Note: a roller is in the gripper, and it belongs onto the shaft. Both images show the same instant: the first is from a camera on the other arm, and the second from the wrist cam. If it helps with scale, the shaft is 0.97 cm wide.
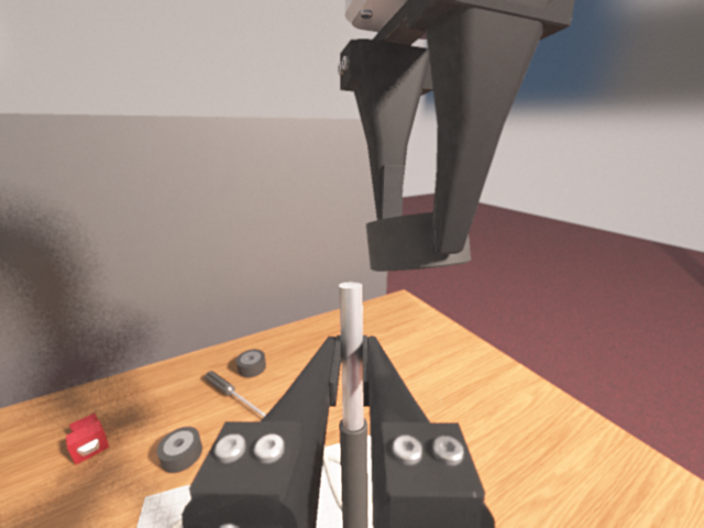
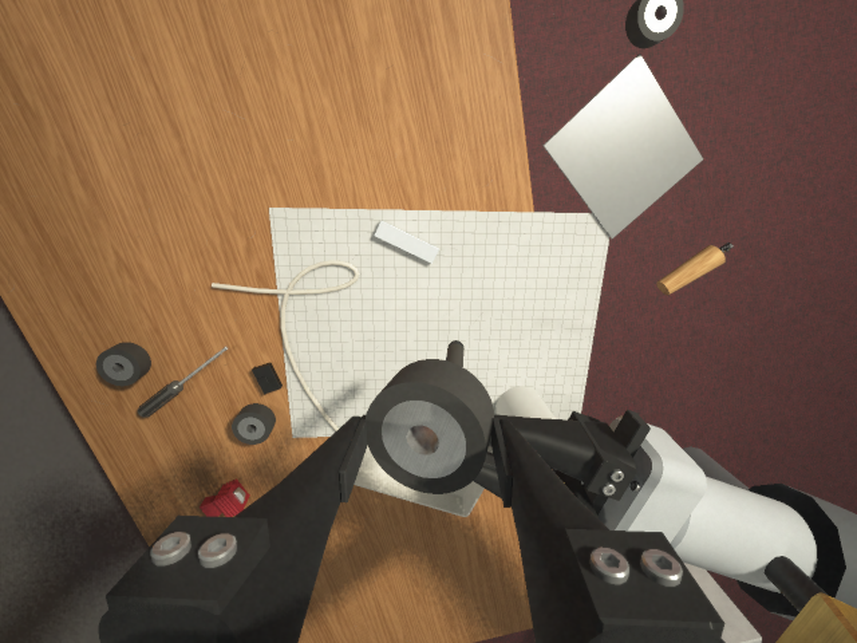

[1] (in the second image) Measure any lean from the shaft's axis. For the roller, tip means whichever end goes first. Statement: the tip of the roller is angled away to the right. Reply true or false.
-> true
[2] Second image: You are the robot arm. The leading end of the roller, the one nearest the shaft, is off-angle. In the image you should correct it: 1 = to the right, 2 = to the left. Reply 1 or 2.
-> 2
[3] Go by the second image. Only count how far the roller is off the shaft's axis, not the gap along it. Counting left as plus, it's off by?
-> 4.5 mm
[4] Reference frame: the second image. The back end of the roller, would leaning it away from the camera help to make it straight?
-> No
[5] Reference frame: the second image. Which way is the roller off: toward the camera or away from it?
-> Toward the camera, 32.7 mm.
